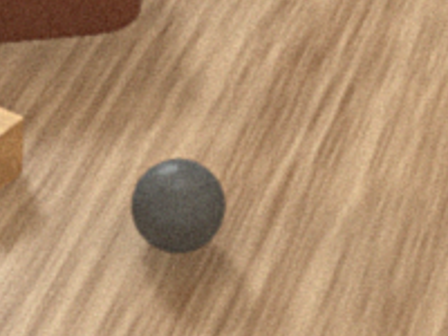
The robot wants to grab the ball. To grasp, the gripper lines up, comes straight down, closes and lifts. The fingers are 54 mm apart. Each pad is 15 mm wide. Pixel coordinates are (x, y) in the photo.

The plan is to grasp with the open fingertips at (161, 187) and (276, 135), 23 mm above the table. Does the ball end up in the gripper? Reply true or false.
false
